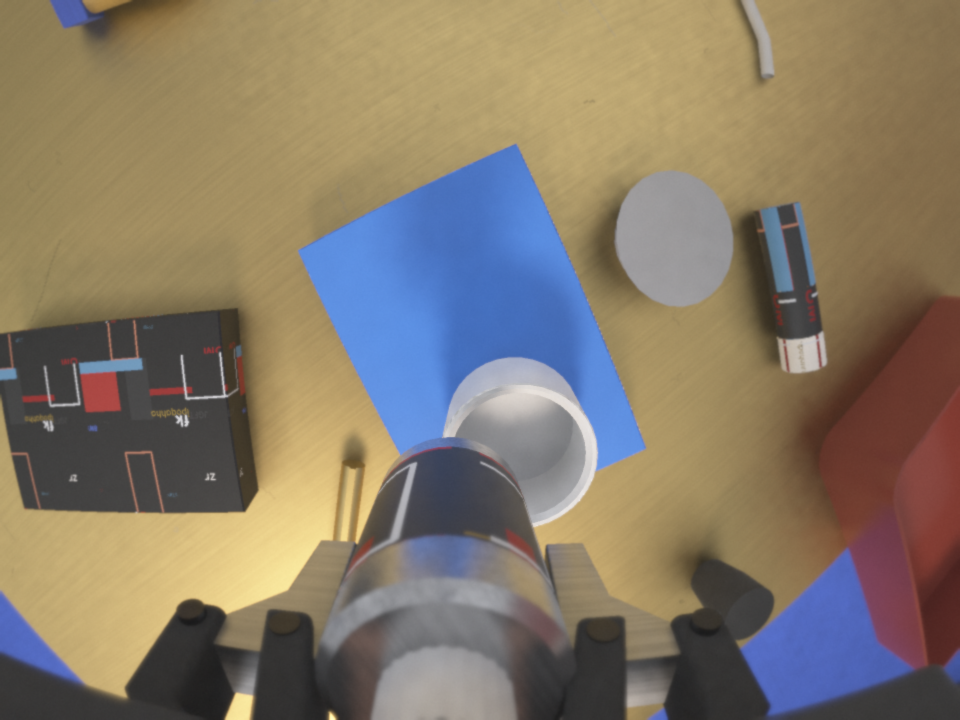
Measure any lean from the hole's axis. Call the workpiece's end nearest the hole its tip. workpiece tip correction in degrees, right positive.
3

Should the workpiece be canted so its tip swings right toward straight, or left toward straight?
Right

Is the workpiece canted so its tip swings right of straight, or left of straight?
Left

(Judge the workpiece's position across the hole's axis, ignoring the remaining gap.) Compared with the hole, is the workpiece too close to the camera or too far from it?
Too far

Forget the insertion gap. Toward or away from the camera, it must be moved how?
Toward the camera

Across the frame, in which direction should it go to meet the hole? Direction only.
right

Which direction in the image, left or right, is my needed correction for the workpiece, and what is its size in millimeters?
Right, 16.9 mm

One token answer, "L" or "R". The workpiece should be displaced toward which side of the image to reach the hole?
R

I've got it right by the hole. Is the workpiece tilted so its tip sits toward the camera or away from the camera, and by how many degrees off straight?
Tip away from the camera, 6°

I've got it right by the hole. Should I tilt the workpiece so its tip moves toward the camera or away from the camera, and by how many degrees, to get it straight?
Tip toward the camera, 6°
